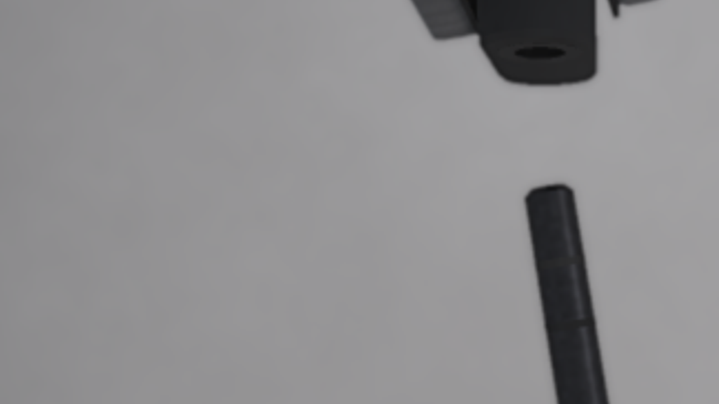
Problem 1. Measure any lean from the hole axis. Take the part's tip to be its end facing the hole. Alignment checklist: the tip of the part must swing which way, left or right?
right

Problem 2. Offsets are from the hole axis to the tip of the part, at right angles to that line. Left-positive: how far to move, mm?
1 mm

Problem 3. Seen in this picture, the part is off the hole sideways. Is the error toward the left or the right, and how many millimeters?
Toward the right, 1 mm

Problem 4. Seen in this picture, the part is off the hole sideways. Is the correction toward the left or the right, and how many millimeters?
Toward the left, 1 mm

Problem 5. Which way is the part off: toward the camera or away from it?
Toward the camera, 4 mm.

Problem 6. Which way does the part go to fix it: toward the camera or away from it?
Away from the camera, 4 mm.

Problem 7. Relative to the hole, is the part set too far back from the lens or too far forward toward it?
Too far forward toward the lens, 4 mm.
